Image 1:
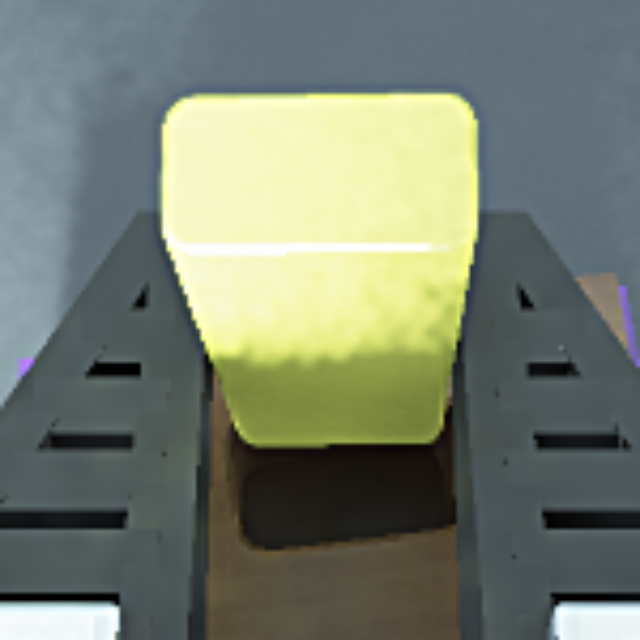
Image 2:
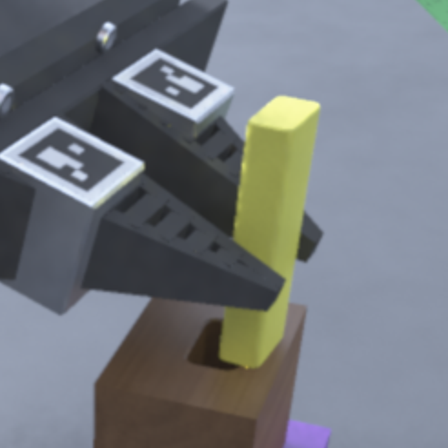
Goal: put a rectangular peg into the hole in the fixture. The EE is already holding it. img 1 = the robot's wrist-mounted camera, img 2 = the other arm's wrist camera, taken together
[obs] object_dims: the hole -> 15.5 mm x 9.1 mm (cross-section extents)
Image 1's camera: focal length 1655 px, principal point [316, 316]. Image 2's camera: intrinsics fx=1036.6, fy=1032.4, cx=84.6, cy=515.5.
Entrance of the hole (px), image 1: [350, 470]
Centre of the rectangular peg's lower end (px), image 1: [339, 391]
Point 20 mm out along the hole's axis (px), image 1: [357, 402]
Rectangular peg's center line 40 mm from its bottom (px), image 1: [319, 173]
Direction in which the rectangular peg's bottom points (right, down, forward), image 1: [0.03, 0.28, 0.96]
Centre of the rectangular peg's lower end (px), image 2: [251, 347]
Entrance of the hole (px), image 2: [221, 343]
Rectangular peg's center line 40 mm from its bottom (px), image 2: [284, 114]
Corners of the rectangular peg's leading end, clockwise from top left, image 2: [246, 324], [284, 335], [256, 370], [216, 359]
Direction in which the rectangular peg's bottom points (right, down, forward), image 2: [-0.02, 0.76, 0.64]
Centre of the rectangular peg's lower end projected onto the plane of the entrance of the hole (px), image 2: [251, 349]
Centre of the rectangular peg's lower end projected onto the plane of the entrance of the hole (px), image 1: [339, 392]
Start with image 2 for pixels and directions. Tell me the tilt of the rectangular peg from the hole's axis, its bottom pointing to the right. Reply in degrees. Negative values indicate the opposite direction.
-1
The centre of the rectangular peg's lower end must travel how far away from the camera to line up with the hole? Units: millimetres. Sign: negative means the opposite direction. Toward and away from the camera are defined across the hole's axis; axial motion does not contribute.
+1
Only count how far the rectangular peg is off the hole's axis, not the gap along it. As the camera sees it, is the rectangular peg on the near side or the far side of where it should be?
the near side
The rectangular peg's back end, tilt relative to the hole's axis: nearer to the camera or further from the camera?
Further
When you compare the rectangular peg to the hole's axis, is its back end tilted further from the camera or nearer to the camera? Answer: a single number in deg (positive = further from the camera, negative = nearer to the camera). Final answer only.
+2
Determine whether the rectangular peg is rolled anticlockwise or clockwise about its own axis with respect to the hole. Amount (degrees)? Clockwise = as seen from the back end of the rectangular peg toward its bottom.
Clockwise, 7 deg
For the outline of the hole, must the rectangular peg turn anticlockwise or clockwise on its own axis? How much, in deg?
Anticlockwise, 7 deg
